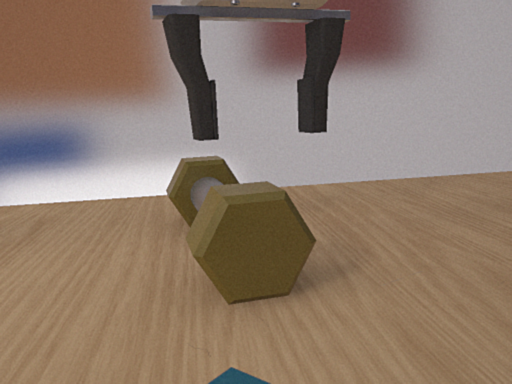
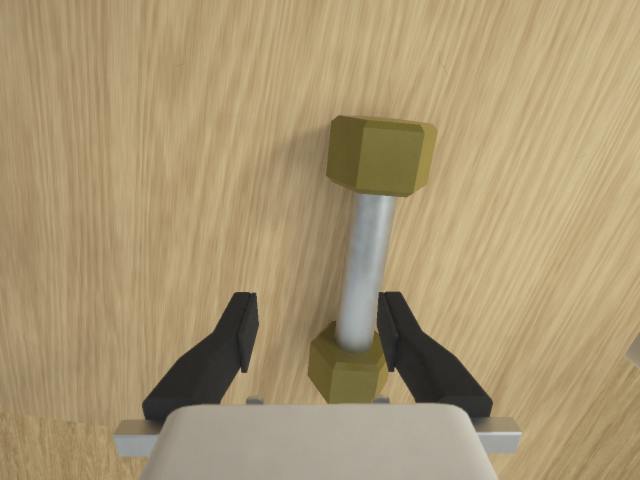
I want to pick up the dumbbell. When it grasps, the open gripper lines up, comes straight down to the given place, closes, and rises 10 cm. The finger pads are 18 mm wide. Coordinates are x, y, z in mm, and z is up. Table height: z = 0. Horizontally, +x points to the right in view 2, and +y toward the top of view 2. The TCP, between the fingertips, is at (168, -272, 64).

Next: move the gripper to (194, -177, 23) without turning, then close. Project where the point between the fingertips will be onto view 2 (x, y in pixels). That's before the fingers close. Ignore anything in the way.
(371, 90)

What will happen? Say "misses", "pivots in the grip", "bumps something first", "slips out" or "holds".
misses

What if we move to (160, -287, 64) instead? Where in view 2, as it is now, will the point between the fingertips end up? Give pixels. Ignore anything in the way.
(300, 334)

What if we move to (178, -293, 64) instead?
(339, 345)

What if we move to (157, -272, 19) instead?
(299, 265)

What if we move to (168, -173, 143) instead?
(317, 48)

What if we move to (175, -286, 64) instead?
(331, 333)

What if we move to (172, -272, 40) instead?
(325, 283)

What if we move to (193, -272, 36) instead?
(364, 279)
